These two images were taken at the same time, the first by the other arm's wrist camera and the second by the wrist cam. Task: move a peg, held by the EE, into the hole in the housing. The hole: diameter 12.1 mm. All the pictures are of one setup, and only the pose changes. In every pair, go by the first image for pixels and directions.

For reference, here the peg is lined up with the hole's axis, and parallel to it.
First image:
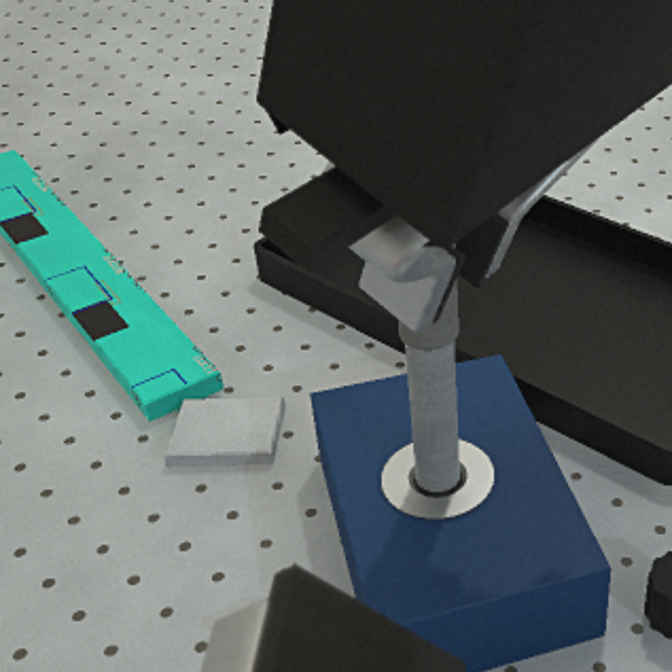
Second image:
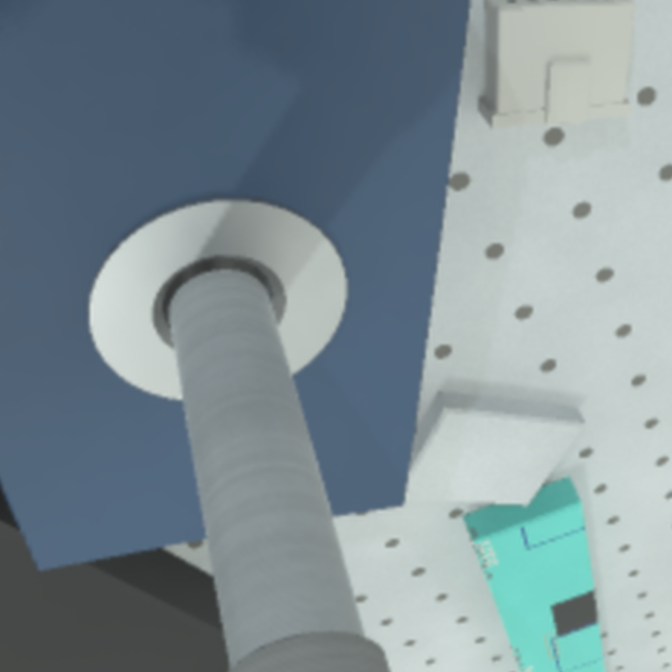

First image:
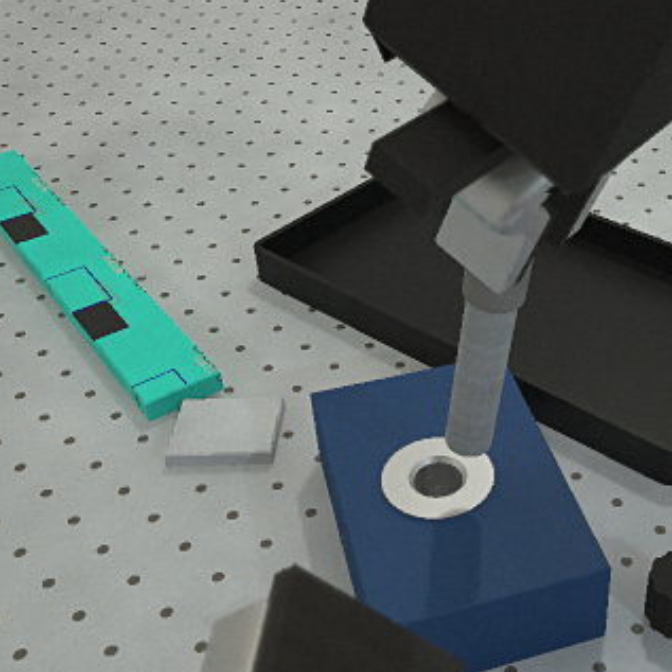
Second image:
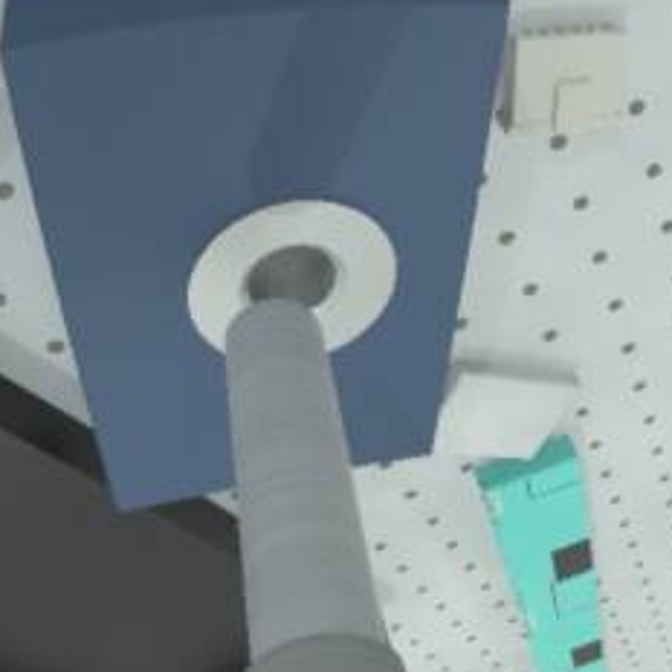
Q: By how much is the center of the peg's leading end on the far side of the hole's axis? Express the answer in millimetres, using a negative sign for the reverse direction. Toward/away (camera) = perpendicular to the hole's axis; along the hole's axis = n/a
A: -6.0

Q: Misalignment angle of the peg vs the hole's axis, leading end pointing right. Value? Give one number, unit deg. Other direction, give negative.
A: -8.0
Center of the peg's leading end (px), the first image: [468, 439]
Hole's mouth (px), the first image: [437, 476]
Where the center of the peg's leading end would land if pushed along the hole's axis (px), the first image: [470, 491]
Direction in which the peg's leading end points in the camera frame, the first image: [-0.17, 0.74, 0.65]
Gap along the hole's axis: 17.4 mm

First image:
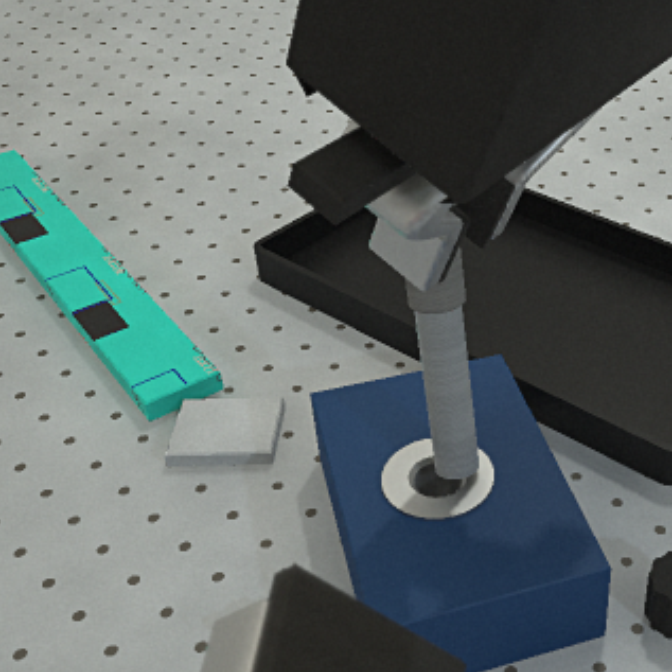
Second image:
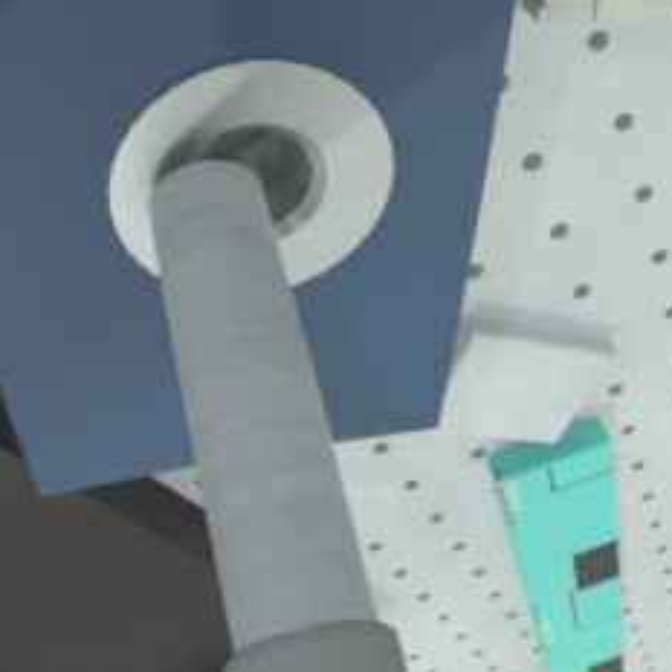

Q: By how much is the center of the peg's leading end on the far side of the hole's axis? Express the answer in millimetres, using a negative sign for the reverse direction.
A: 0.7

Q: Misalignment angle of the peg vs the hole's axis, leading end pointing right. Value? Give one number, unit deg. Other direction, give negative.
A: 3.6
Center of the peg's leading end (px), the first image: [457, 467]
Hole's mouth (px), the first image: [437, 476]
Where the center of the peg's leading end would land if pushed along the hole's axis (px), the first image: [457, 472]
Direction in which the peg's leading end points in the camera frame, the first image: [0.07, 0.91, 0.42]
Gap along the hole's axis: 2.0 mm

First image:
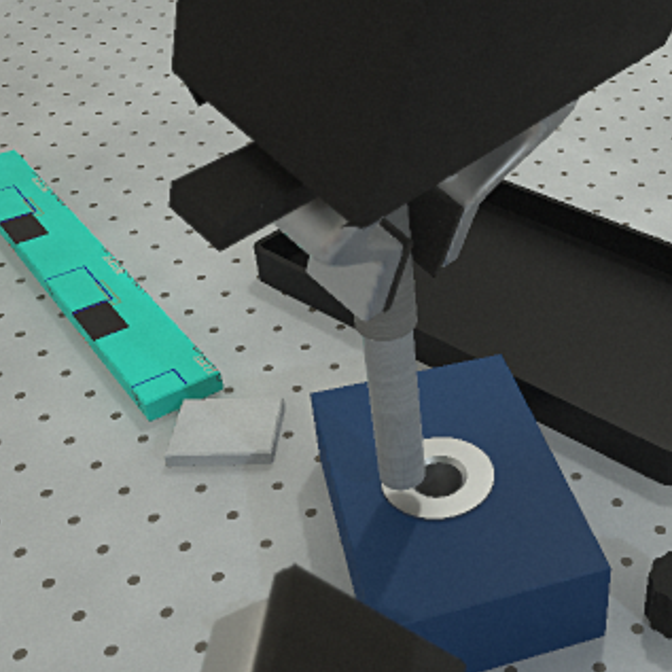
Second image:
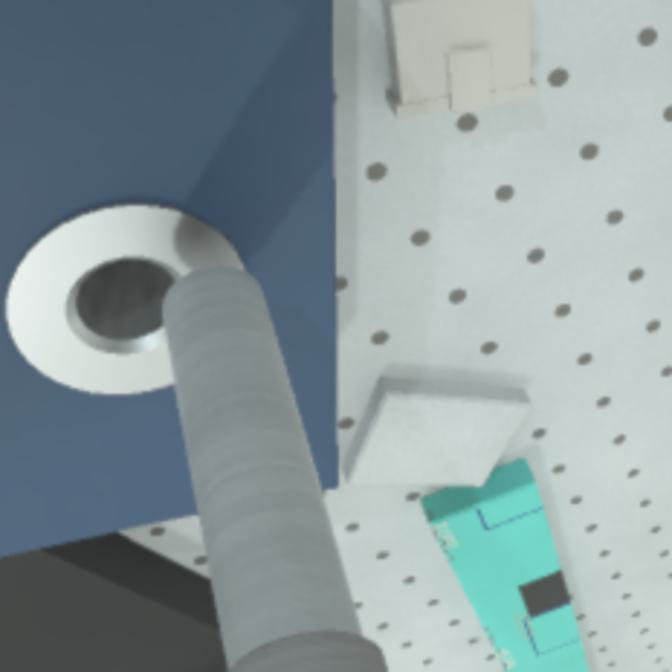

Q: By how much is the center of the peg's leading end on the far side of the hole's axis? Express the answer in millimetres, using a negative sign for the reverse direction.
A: -5.3

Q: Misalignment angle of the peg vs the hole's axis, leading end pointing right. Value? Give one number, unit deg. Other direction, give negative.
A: 0.7
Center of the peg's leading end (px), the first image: [402, 473]
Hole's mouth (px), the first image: [437, 476]
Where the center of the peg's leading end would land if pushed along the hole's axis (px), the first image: [404, 495]
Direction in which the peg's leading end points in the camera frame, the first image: [-0.01, 0.80, 0.60]
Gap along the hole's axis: 7.2 mm
